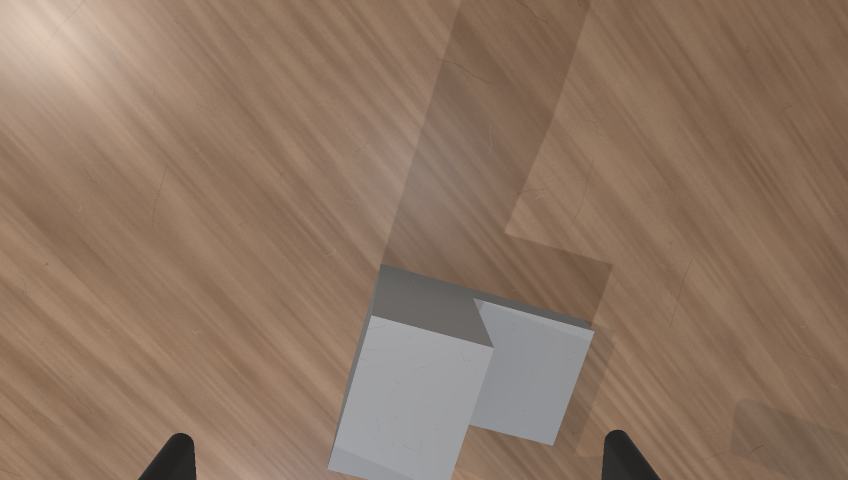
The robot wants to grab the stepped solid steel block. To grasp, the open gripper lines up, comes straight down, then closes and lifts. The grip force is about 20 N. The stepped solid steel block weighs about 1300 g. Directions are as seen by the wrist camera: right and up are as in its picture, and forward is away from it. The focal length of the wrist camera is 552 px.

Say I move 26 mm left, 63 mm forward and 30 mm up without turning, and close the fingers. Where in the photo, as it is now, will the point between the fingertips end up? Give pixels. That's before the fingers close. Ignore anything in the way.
[341, 321]

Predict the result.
It's held firmly, and lifts cleanly.

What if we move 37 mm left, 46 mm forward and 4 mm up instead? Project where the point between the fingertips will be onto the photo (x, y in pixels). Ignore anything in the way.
[302, 402]

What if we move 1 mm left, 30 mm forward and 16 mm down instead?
[403, 479]
